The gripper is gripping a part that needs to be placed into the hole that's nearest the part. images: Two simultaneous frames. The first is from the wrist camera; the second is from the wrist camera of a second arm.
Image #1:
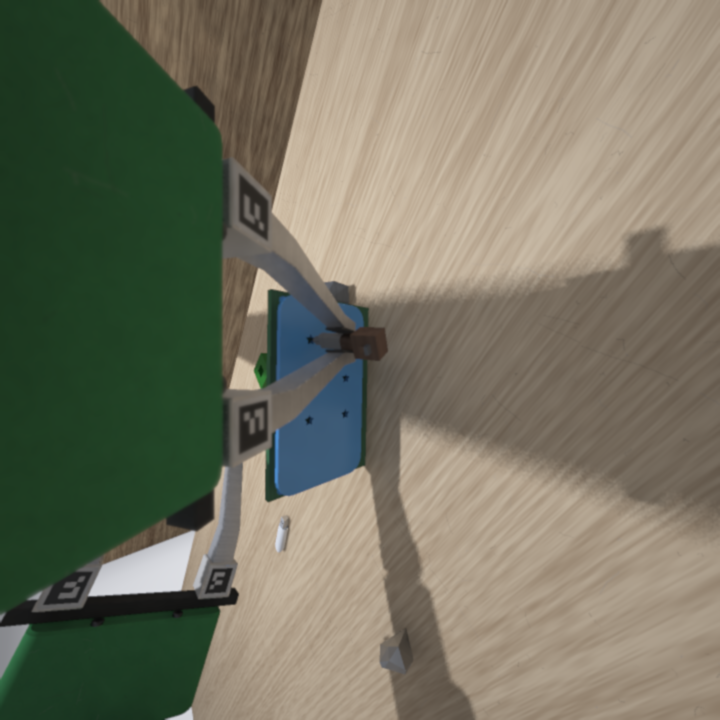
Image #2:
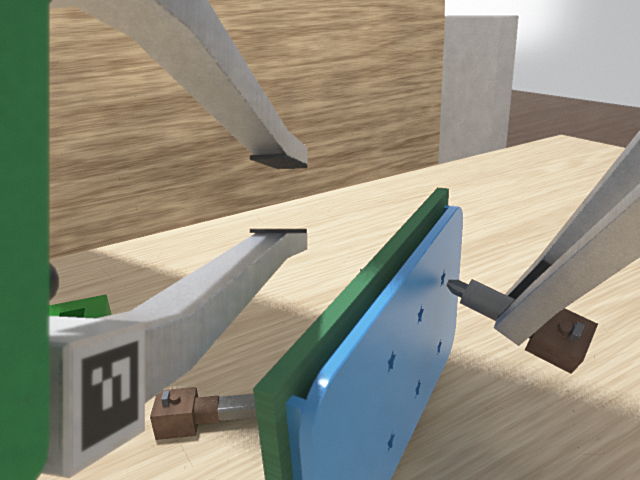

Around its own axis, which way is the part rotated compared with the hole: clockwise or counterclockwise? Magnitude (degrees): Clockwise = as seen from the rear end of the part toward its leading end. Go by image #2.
Can't tell exactly from this view: somewhere between 20° counterclockwise and 49° counterclockwise. I'd look again from closer, or from another side.
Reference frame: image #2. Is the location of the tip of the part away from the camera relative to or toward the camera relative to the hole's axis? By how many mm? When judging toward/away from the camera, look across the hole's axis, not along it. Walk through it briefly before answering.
Image #2: leading end at (447, 282), hole at (442, 278)
Image #1: leading end at (313, 339), hole at (310, 339)
Let g be the gap along the axis, d the offset away from image #2's camera, and s the offset downward in image #2
s ≈ 1.1 mm
In image #2 it looks 2.1 mm out along the axis: 0.98 g + 0.22 d = 2.1
In image #1 it looks 0.2 mm across the axis (down is positive): -0.81 d + 0.58 s = 0.2
Solving: g = 2.0 mm, d = 0.5 mm
Final answer: Away, 0.5 mm
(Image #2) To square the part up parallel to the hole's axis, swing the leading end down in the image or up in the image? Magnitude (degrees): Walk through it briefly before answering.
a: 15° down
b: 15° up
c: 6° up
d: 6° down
Leading end at (447, 282)
50 mm back along its center line: (574, 344)
If it were straight, that would be at (586, 309)
The difference has a component of 36.9 px down in the image
At about 2.78 px/mm, that's 36.9 / 2.78 = 13.3 mm
Its rear end leans asin(13.3 / 50) = 15° that way, so its leading end points up in the image
Final answer: a
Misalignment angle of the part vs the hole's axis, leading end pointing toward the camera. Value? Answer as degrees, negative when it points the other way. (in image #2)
5
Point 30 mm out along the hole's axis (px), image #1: (337, 338)
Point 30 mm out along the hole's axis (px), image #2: (522, 293)
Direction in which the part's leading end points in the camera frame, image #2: [-0.83, -0.42, 0.37]
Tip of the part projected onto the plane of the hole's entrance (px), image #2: (442, 281)
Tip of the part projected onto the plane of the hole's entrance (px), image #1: (312, 340)
